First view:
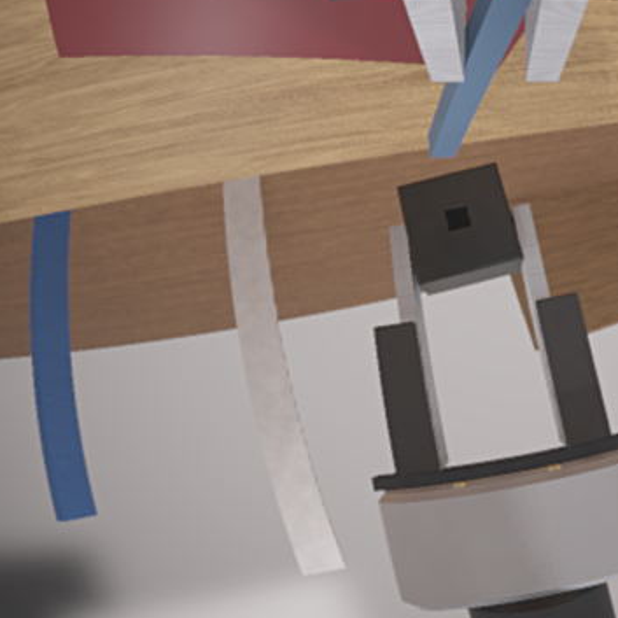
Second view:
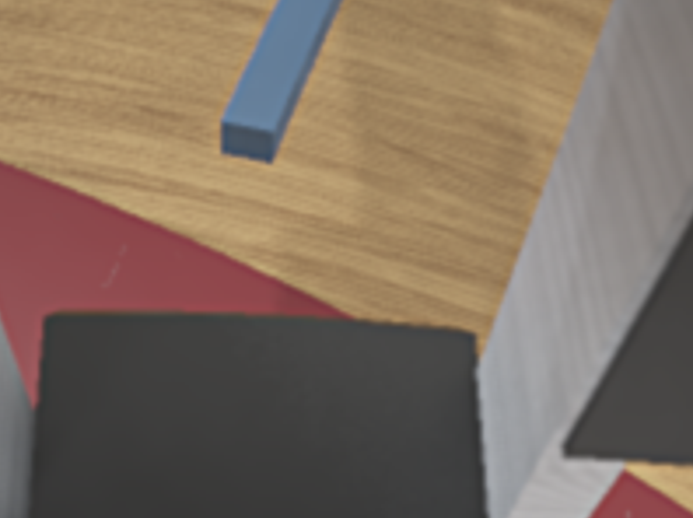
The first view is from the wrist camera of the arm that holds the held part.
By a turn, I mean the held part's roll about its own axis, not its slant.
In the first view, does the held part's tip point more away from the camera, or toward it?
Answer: away

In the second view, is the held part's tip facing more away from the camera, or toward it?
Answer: toward
